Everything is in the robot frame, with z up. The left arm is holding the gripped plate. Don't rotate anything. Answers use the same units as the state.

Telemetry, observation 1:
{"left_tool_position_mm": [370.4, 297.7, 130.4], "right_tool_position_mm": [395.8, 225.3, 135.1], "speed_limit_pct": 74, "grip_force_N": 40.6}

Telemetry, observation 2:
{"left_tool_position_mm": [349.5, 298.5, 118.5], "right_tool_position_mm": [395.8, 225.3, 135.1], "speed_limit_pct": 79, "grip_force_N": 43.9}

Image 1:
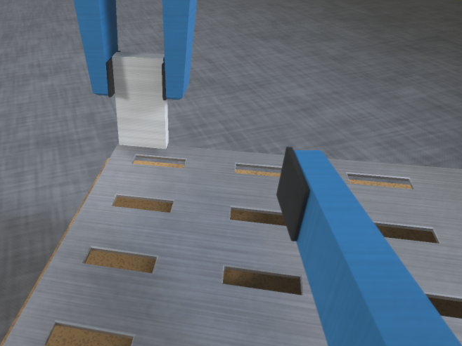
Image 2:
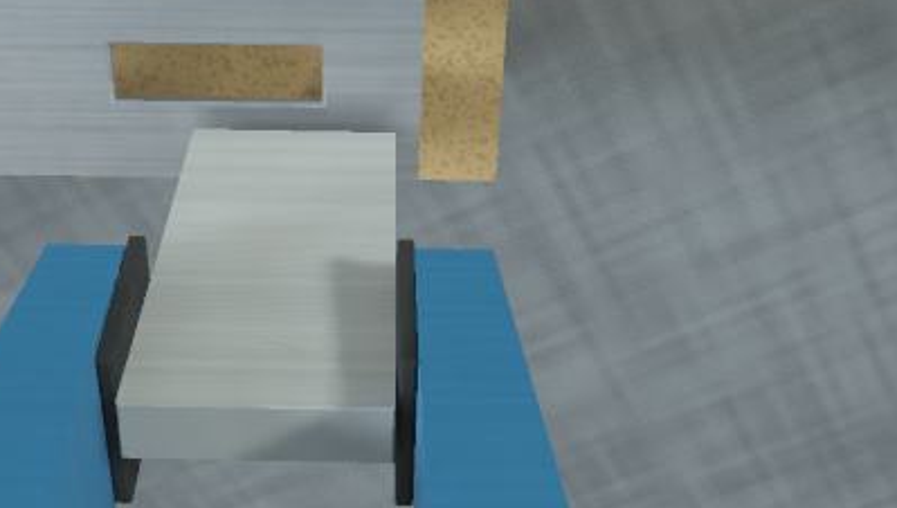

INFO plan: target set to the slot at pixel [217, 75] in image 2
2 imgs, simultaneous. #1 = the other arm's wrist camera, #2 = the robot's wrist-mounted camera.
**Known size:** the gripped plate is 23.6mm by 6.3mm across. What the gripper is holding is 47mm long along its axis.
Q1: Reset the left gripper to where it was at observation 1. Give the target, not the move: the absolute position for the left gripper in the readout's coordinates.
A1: [370.4, 297.7, 130.4]
